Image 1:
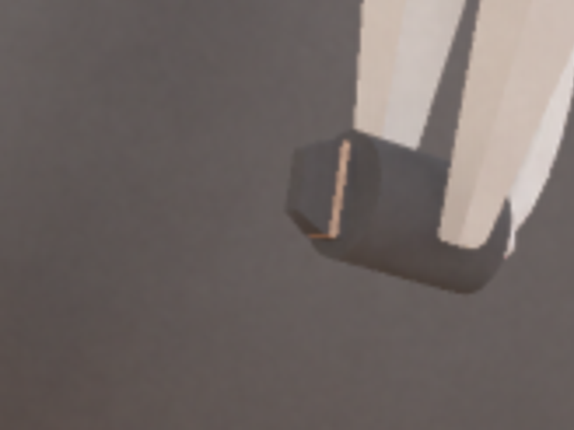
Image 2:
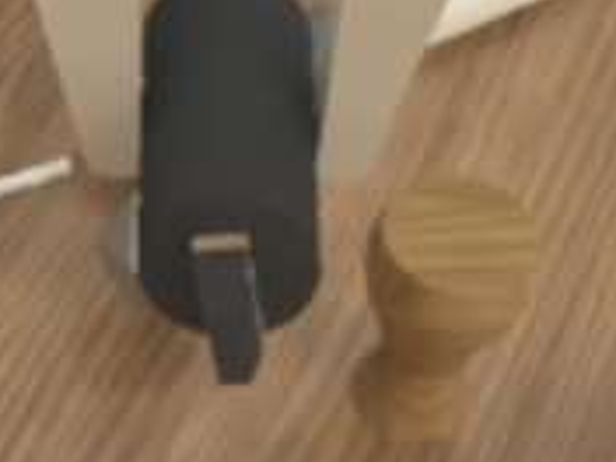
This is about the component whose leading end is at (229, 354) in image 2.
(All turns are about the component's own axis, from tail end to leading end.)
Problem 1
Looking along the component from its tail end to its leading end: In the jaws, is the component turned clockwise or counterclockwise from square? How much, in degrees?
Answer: 10° clockwise

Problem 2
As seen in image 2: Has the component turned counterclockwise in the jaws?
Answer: Yes
